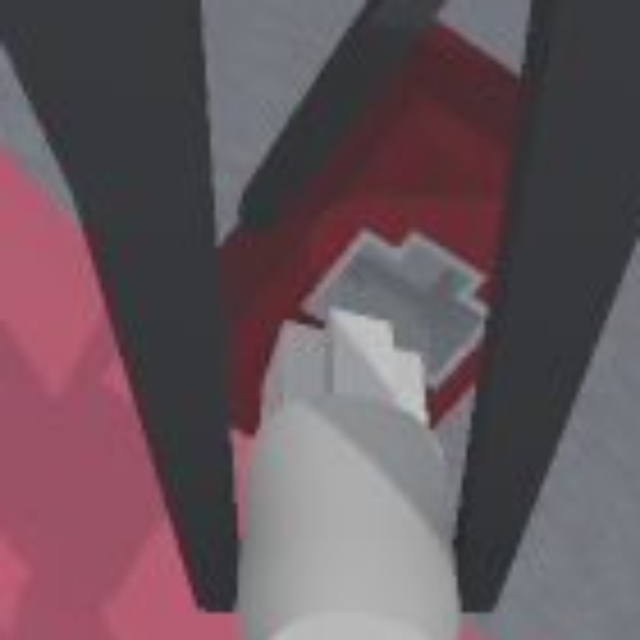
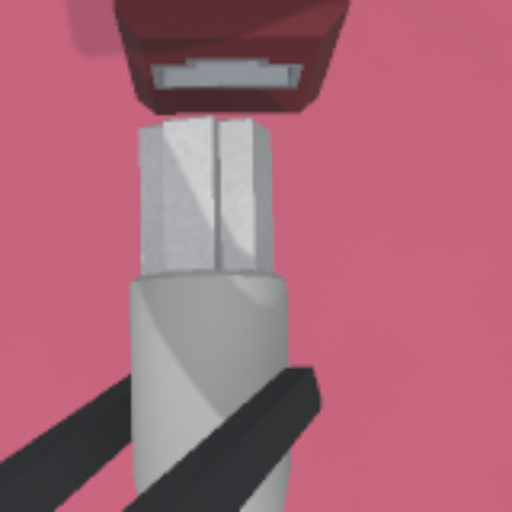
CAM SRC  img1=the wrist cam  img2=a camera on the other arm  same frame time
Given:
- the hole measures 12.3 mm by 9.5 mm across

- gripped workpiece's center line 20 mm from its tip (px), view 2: [209, 327]
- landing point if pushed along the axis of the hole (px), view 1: [341, 345]
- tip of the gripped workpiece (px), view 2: [205, 127]
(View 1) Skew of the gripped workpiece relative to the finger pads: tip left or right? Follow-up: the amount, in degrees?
1 degree left
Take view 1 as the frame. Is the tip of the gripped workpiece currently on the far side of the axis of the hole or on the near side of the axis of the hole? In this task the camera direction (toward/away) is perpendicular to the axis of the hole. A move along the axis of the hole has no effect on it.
far side
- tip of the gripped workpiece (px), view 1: [341, 368]
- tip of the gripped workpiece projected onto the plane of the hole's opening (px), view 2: [205, 90]
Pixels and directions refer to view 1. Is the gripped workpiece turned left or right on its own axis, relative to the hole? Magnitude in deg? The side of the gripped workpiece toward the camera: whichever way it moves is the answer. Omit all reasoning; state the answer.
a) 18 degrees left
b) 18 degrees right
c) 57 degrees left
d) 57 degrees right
a
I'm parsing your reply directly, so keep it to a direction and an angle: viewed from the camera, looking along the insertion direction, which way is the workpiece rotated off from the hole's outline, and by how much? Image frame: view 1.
counterclockwise 18°
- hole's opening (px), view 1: [401, 311]
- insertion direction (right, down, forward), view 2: [-0.01, -0.99, 0.12]
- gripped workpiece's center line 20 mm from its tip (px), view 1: [344, 509]
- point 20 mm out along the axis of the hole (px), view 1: [409, 443]
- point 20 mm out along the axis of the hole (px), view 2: [229, 283]
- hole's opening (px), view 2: [226, 76]
